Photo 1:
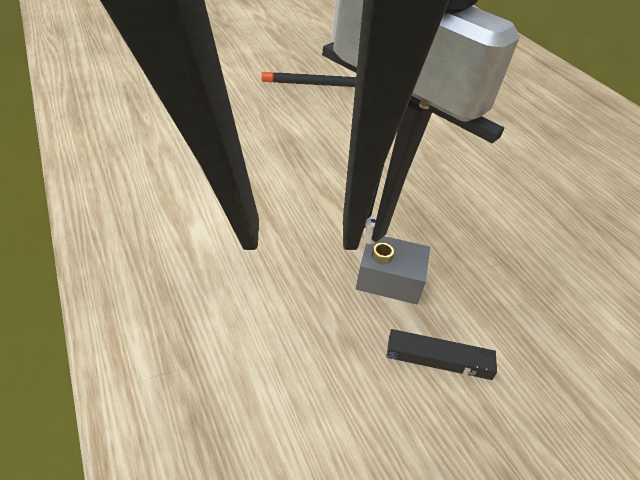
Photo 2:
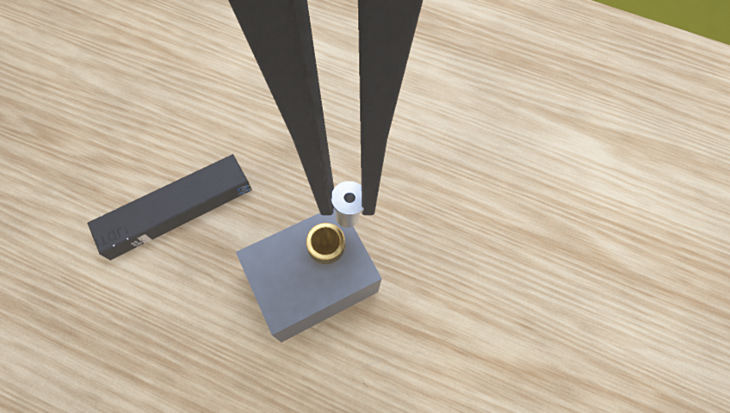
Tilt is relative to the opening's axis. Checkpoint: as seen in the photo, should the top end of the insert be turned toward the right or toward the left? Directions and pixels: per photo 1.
right

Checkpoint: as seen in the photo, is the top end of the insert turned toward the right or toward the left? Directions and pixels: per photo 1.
left

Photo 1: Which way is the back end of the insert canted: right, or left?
It's canted left.

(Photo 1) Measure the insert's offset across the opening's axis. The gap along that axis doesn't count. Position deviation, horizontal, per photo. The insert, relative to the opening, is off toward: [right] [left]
Left
